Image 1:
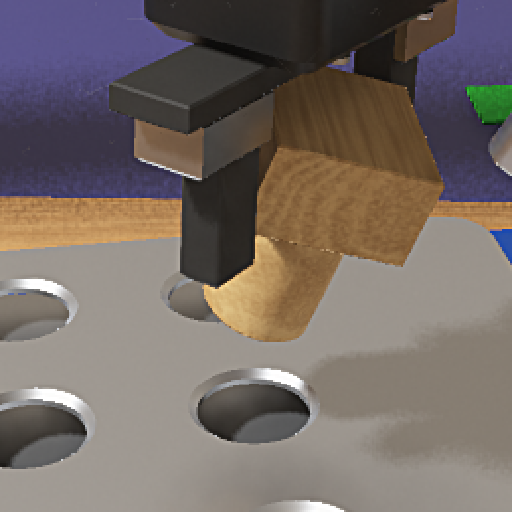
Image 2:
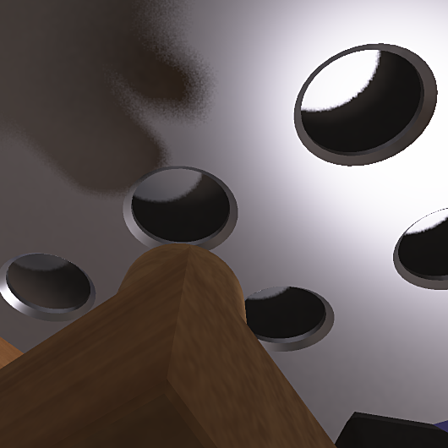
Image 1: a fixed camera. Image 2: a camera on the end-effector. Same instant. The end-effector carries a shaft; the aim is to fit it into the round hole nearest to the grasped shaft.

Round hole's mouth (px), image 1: (254, 404)
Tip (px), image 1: (254, 307)
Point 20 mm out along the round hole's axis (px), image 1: (254, 331)
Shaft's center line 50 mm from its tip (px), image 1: (337, 134)
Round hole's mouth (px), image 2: (179, 213)
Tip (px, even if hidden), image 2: (181, 299)
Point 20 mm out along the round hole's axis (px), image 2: (176, 272)
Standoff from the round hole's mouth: 27.4 mm
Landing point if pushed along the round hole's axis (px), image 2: (185, 212)
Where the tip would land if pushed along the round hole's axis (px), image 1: (252, 407)
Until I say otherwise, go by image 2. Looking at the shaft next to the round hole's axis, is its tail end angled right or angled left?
Left
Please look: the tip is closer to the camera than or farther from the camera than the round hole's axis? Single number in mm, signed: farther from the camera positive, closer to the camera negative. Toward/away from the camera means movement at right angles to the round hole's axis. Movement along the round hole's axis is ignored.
-0.4
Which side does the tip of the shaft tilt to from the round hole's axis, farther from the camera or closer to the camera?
Farther
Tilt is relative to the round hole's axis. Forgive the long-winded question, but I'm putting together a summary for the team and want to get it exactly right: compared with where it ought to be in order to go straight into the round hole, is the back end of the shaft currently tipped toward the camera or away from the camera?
Toward
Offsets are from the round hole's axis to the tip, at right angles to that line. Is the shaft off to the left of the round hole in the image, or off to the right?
It's off to the right.
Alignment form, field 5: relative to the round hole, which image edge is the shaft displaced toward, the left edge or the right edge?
Right edge
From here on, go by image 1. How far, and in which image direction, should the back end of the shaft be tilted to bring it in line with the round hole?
20° to the left
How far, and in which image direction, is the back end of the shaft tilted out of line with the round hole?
20° to the right
